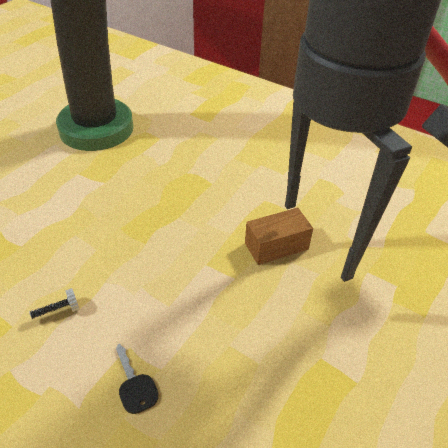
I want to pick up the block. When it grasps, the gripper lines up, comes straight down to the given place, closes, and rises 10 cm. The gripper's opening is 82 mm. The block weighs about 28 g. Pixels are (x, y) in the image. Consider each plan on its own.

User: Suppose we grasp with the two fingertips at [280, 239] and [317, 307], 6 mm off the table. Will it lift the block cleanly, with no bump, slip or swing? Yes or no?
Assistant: No

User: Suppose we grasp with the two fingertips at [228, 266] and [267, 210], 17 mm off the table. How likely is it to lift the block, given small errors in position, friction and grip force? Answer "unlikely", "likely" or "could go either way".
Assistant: unlikely

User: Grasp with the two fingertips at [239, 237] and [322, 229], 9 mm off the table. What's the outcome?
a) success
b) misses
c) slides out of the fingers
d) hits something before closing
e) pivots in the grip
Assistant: a

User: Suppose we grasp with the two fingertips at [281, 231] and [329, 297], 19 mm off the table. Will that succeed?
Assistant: No.

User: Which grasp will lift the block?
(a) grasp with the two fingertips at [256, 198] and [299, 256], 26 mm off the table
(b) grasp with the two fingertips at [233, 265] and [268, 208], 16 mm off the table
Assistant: (a)

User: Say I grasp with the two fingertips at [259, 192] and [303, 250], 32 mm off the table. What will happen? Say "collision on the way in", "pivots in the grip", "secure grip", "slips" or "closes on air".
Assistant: closes on air
